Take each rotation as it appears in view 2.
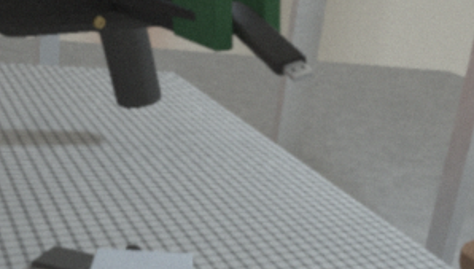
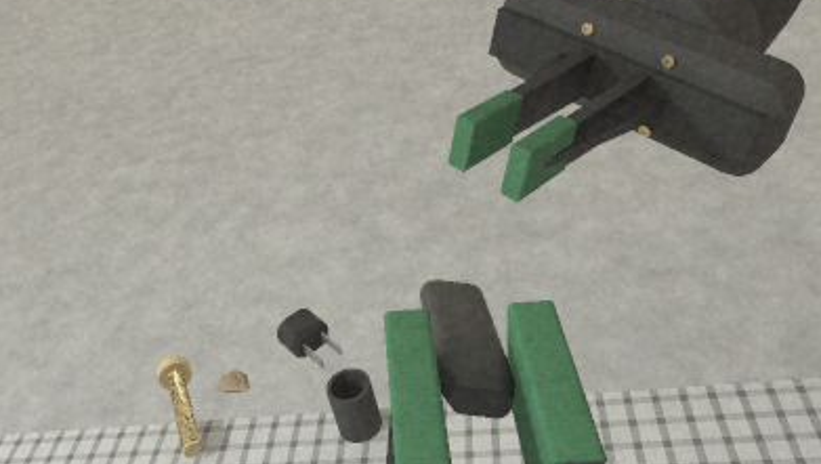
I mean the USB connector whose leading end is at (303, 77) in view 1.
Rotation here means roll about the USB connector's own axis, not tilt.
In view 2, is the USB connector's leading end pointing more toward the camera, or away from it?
Away
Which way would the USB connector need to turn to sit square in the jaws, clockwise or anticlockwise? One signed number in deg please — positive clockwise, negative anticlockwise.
-11.4
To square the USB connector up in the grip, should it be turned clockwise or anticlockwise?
Anticlockwise
